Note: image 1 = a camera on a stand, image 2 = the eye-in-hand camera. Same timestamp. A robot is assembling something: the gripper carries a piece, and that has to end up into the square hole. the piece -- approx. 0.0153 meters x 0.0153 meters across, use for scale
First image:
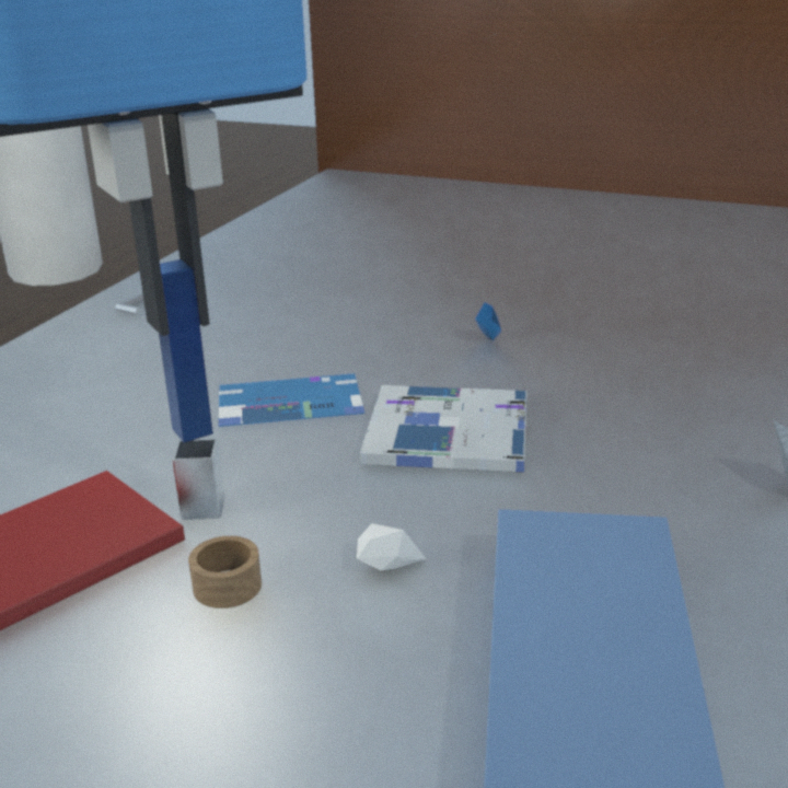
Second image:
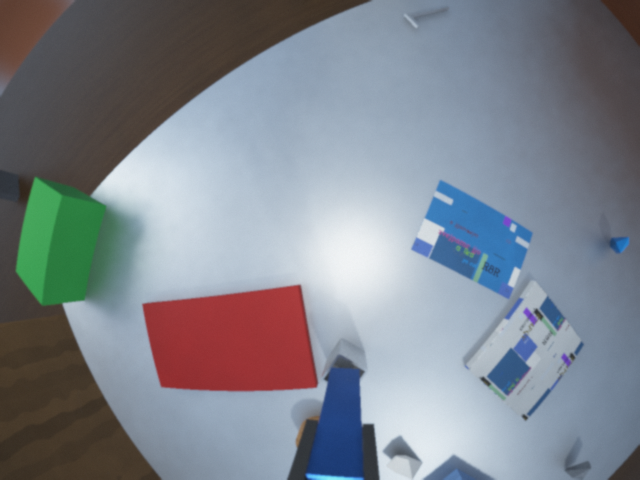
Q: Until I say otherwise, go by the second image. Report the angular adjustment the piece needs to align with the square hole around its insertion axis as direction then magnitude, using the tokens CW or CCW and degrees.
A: CW 28.9
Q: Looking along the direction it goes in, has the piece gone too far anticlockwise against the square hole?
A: Yes
